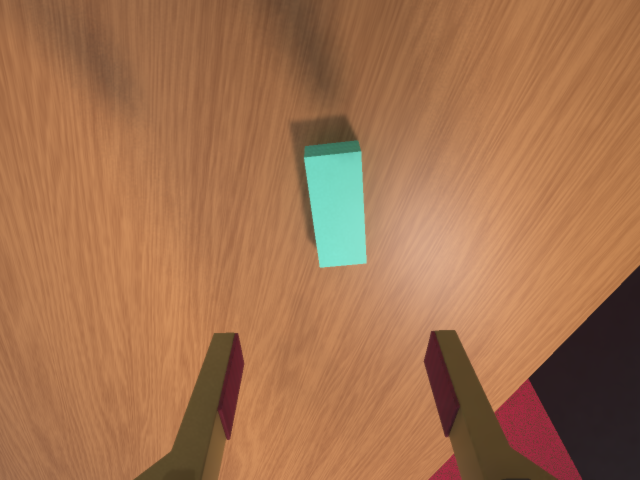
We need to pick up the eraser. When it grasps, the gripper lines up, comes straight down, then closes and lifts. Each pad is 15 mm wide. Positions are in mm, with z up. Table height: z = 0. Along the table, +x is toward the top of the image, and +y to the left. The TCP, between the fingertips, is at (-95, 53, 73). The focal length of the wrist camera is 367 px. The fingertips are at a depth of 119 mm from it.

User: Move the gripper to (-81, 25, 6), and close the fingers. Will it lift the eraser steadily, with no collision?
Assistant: No

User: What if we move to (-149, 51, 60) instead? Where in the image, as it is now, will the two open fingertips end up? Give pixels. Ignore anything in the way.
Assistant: (267, 405) and (405, 403)

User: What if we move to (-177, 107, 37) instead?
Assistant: (169, 395) and (282, 394)

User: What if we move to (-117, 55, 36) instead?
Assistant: (256, 312) and (393, 311)

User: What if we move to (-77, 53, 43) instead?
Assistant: (249, 250) and (415, 248)

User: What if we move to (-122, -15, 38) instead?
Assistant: (416, 324) and (551, 322)

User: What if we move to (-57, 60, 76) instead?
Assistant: (192, 265) and (426, 262)

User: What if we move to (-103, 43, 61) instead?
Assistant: (278, 336) and (443, 334)

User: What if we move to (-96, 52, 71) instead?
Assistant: (247, 346) and (429, 344)
